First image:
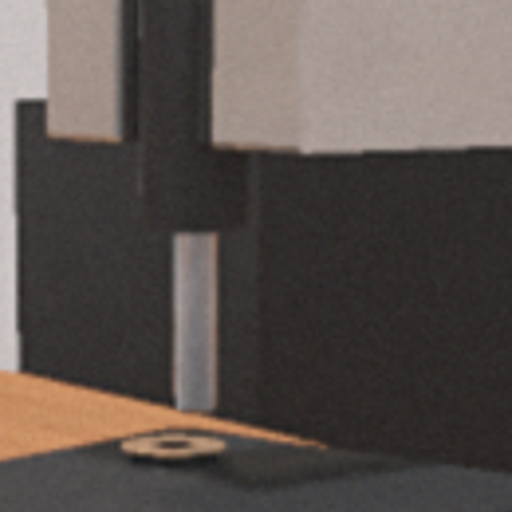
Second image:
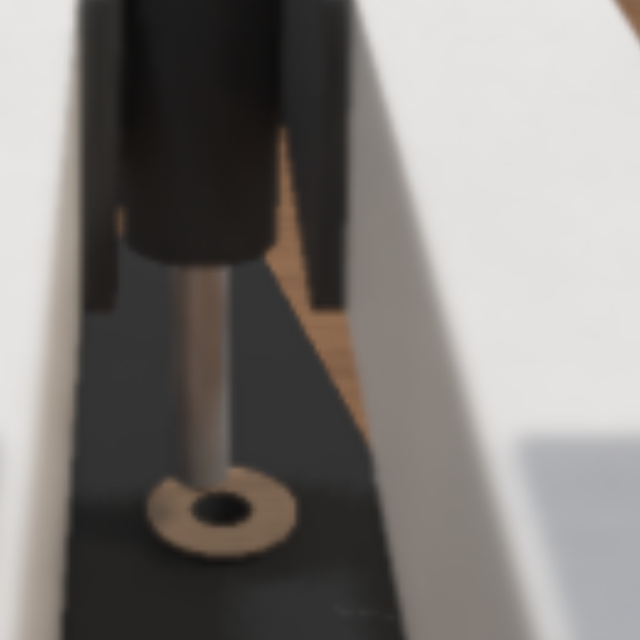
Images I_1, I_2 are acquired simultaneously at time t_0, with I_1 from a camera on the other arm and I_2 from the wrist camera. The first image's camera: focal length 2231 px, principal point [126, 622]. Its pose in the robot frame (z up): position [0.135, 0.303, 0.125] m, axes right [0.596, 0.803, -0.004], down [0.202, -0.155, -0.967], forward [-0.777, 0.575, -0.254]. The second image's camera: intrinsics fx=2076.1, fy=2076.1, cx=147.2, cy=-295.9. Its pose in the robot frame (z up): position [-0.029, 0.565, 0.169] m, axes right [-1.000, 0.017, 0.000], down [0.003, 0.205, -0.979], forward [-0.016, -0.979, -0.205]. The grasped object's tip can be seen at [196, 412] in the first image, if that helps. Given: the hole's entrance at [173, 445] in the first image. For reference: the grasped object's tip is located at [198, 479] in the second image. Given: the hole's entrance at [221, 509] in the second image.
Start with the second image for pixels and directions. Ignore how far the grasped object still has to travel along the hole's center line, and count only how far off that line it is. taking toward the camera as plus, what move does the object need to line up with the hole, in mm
-2 mm
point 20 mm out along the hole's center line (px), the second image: [224, 241]

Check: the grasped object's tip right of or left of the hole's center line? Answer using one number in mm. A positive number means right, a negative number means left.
-2

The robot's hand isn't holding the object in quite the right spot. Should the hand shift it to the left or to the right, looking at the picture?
It should shift it to the right.
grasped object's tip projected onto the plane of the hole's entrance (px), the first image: [196, 446]
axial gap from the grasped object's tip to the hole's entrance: 3 mm
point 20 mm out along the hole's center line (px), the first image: [173, 239]
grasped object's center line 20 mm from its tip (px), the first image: [195, 205]
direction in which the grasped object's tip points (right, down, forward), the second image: [0.00, 0.98, 0.19]

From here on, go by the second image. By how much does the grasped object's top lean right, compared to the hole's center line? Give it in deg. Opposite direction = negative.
0
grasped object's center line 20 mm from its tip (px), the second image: [200, 204]
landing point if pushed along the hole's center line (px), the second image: [198, 523]

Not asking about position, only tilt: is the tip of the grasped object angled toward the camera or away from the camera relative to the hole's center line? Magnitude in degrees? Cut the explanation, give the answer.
1° toward

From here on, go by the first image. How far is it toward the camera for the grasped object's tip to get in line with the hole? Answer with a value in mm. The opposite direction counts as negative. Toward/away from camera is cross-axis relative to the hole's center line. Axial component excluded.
0

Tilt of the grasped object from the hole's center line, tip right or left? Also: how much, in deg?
1° right
